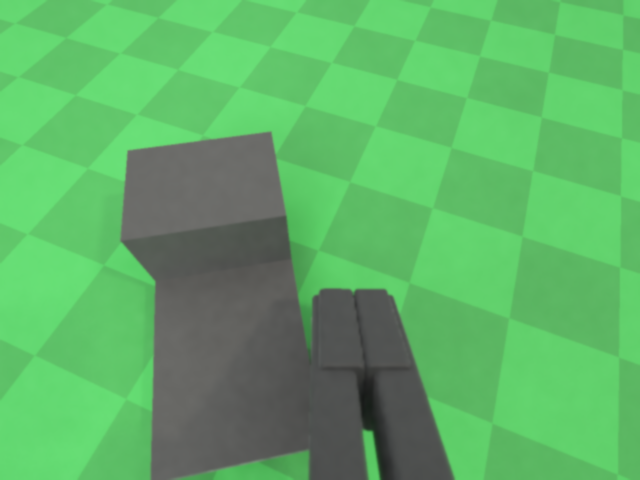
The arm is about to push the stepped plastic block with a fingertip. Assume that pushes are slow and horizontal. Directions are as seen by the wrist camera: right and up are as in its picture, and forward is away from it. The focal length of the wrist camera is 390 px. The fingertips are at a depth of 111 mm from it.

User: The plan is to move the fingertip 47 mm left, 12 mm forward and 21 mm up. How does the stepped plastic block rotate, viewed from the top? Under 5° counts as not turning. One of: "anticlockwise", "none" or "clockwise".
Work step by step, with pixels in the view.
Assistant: The push goes from (351, 316) to (198, 241).
In the view, it goes mostly left.
The center of mass is at (222, 261). Projected to the push's height, it's at (215, 246).
The push's line passes through the center of mass.
Pushing left, through the center of mass, slides it with almost no turn.
Answer: none
